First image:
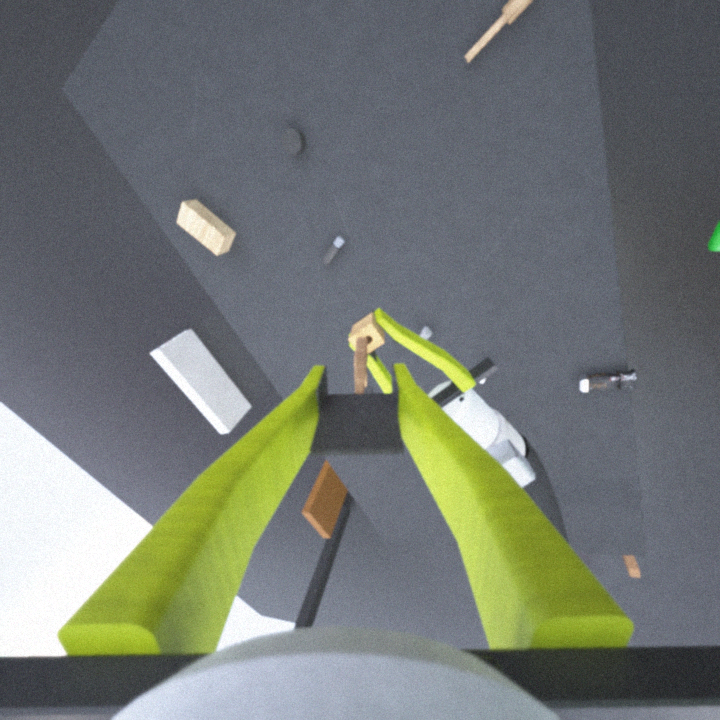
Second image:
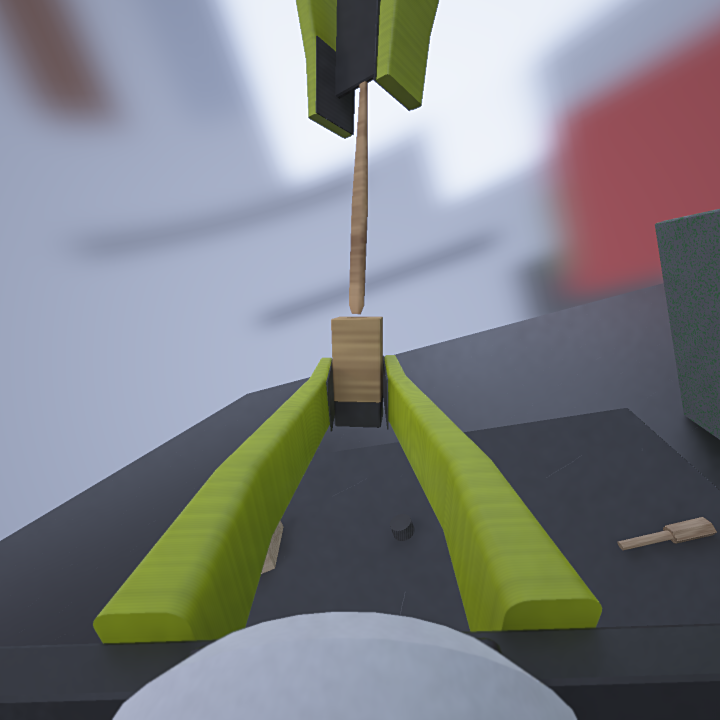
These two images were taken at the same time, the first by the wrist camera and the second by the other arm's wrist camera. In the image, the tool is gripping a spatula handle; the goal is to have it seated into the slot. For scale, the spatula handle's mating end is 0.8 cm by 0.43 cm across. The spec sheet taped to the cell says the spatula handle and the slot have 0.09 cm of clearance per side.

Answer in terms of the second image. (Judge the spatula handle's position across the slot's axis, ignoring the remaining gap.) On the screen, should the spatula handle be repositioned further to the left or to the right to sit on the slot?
It should be repositioned further to the right.
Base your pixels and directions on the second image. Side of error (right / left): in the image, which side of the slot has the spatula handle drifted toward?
Left
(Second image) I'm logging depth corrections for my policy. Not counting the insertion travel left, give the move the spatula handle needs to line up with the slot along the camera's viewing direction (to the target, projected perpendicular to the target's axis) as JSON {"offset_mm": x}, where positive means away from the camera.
{"offset_mm": -4}
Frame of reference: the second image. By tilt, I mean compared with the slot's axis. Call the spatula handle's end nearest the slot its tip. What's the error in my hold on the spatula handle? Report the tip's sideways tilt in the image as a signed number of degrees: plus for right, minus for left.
-3°
